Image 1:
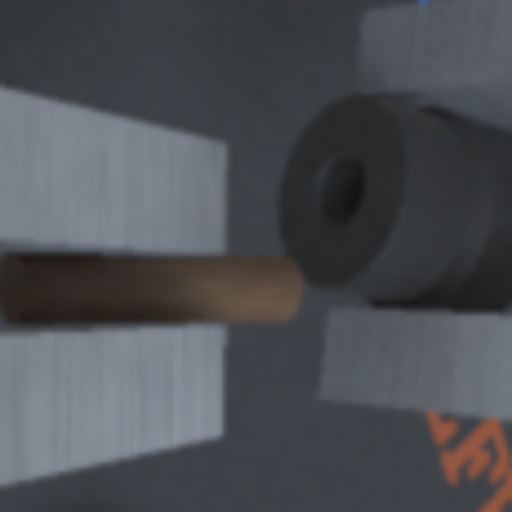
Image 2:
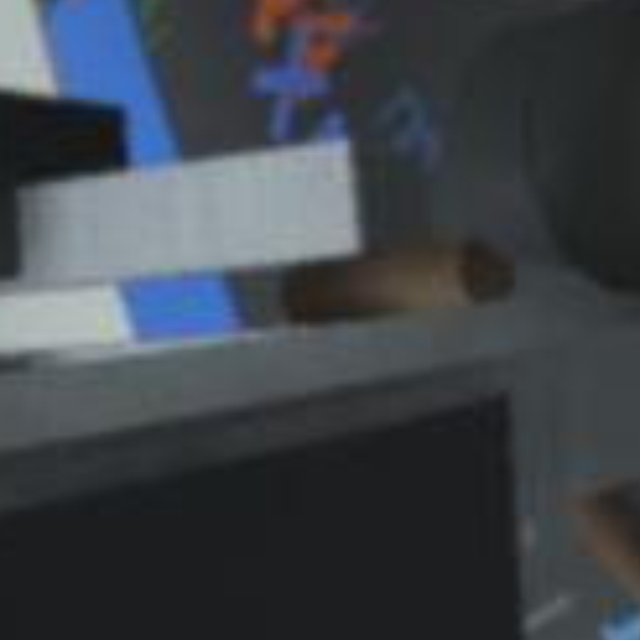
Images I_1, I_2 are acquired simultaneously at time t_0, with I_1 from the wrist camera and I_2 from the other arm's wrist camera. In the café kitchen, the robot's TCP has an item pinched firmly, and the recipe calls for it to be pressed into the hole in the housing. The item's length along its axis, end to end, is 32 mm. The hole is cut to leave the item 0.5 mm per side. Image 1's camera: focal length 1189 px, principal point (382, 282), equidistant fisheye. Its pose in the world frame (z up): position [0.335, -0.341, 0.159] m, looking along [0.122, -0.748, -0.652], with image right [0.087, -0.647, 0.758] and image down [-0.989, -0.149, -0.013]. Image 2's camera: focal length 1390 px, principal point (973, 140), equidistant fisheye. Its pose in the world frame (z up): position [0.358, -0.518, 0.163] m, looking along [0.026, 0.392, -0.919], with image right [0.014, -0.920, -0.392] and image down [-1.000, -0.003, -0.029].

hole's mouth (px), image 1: (338, 190)
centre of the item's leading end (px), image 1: (282, 288)
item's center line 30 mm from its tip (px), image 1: (27, 288)
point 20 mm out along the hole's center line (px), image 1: (192, 151)
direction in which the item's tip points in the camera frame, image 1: [0.74, 0.00, 0.68]
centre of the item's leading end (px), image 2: (487, 272)
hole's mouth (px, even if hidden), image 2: (542, 140)
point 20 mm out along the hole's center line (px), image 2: (406, 140)
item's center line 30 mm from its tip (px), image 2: (314, 294)
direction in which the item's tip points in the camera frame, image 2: [0.86, -0.14, -0.49]
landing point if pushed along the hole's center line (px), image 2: (538, 277)
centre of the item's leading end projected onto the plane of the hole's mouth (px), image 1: (330, 297)
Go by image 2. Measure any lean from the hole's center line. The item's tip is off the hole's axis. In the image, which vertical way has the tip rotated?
Up
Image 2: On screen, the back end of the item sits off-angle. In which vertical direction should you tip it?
Up
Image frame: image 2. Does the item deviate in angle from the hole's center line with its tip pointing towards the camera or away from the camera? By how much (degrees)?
towards, 1°
